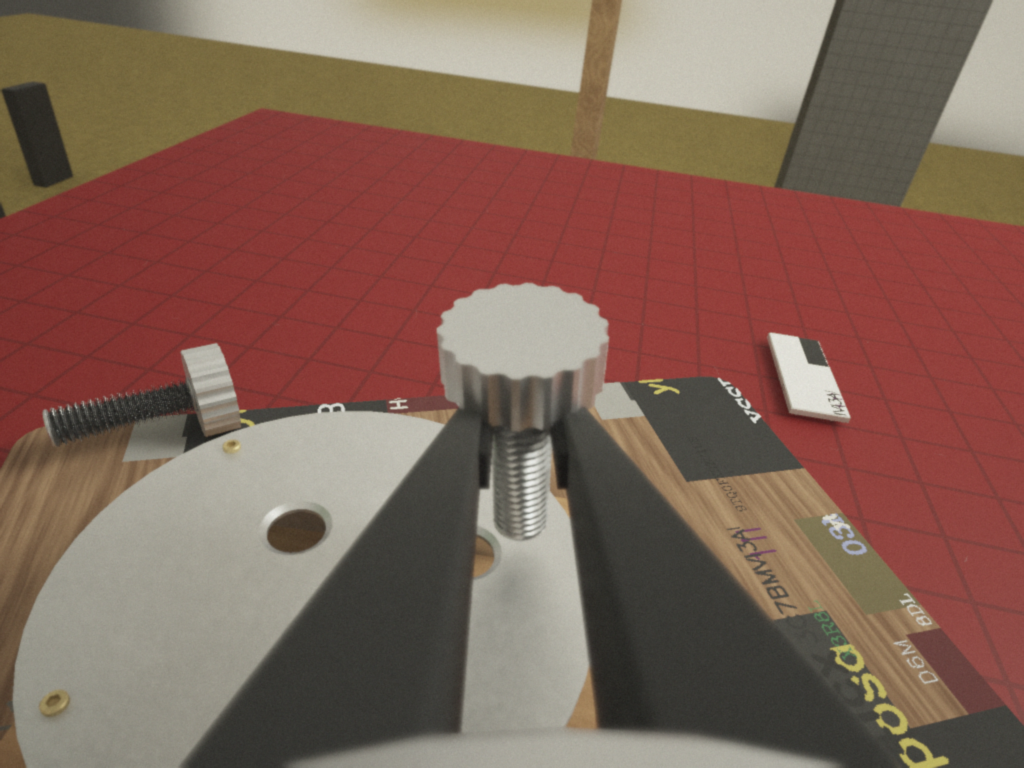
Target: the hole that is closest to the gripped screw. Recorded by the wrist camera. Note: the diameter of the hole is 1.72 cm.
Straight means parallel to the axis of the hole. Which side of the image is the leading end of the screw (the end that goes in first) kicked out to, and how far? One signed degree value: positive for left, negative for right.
-5°
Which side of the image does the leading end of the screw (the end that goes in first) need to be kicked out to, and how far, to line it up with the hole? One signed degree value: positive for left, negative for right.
5°
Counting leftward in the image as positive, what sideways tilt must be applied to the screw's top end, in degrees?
-5°
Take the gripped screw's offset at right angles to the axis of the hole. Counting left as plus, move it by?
14.8 mm
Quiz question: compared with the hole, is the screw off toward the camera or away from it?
Away from it
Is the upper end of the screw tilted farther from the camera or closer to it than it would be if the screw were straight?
closer
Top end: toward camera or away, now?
toward
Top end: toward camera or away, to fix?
away
